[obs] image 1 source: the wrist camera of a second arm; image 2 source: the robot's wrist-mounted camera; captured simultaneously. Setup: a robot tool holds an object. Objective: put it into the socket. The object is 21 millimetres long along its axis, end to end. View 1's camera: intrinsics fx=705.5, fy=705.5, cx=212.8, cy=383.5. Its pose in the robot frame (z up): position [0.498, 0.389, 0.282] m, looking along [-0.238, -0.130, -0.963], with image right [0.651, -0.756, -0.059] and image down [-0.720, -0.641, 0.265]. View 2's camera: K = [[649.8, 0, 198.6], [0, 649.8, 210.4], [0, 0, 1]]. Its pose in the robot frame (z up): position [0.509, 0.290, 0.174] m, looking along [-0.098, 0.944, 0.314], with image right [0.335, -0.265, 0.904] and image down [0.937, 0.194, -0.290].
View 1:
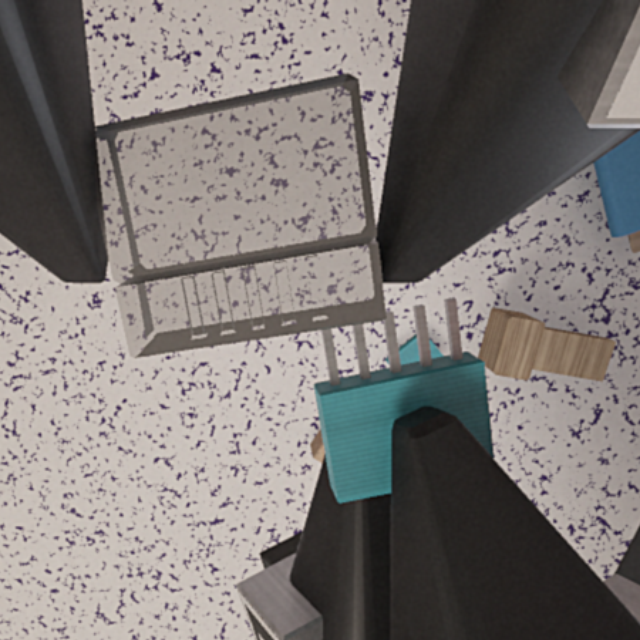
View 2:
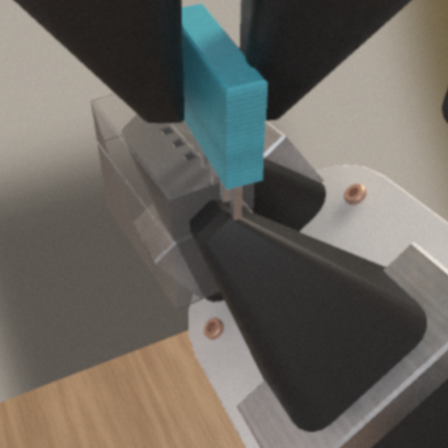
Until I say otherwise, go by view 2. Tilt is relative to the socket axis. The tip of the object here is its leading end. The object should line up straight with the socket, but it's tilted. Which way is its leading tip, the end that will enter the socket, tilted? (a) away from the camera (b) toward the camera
a

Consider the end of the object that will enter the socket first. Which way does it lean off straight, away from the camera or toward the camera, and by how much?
Away from the camera, 2°

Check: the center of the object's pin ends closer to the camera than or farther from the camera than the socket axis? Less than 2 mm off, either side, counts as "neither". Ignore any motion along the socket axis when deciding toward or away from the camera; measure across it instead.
Closer

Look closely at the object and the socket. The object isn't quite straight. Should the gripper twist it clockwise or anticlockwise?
anticlockwise

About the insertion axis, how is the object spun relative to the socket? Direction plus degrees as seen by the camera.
CW 9°

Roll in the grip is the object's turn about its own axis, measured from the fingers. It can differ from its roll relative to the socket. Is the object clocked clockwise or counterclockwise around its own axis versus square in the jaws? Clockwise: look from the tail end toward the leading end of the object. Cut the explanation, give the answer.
Counterclockwise
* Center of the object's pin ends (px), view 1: (387, 312)
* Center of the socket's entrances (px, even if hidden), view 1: (258, 327)
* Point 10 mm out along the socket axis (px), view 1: (272, 409)
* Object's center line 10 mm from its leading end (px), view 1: (399, 396)
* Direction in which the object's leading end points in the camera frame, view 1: [-0.21, -0.94, -0.28]
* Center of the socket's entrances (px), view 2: (167, 130)
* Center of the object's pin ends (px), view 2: (215, 181)
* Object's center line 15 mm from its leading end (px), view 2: (214, 86)
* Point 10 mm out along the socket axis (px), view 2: (163, 70)
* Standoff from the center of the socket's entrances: 0.5 mm
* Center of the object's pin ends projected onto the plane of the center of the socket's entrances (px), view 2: (215, 185)
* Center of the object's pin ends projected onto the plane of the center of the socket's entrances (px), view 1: (387, 307)

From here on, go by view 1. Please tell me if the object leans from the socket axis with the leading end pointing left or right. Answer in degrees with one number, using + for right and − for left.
-1
